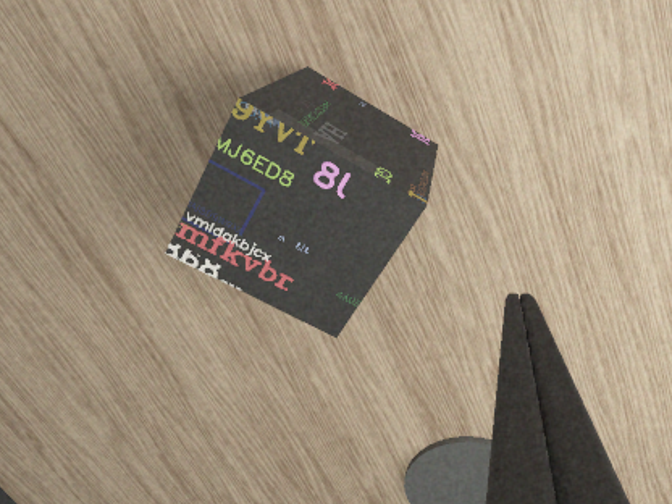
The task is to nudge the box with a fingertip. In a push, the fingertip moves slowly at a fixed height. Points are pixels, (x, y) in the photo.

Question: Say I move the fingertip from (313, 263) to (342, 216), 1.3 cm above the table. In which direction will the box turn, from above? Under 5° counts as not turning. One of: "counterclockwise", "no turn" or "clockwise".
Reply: counterclockwise
